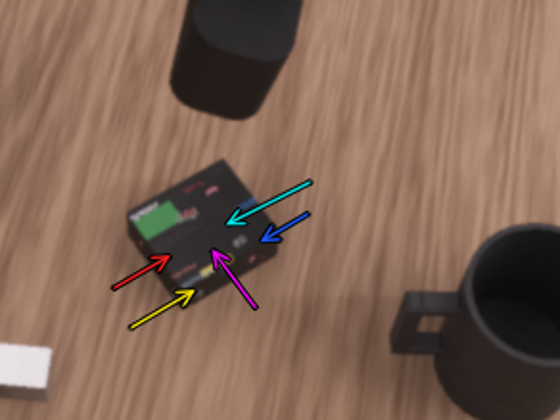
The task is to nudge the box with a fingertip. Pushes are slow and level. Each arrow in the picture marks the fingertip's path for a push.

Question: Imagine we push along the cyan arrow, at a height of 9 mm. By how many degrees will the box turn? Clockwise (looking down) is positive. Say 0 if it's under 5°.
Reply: 0
